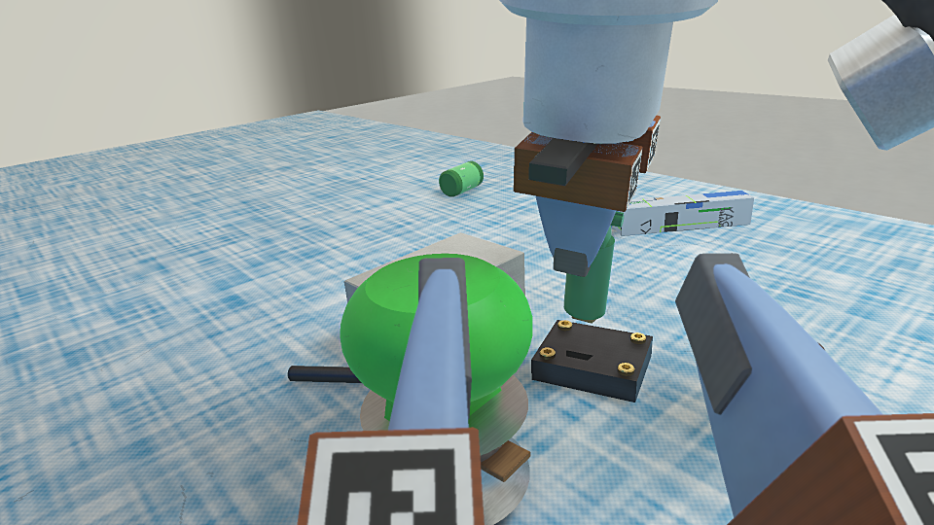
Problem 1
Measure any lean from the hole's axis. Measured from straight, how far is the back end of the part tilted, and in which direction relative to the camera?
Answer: 7°, toward the camera
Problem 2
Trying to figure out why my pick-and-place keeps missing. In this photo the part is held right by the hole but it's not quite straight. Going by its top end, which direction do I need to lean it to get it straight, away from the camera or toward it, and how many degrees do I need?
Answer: Away from the camera, 7°
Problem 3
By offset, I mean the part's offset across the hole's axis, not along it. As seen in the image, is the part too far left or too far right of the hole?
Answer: Too far right
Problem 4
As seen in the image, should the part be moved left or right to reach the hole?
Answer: Left
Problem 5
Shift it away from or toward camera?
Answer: Toward
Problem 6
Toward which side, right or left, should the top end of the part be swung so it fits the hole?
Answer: left
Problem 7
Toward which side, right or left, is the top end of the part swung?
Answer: right
